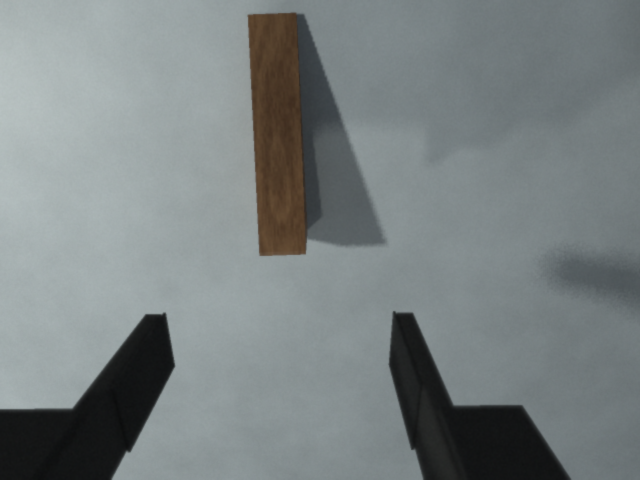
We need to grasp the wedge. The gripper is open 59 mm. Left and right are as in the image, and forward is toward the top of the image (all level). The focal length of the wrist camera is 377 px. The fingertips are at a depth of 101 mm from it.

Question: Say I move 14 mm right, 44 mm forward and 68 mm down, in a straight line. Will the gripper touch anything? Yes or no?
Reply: No

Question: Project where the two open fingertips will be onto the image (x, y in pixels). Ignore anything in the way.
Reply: (253, 140) and (403, 140)

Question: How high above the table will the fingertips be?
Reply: 56 mm
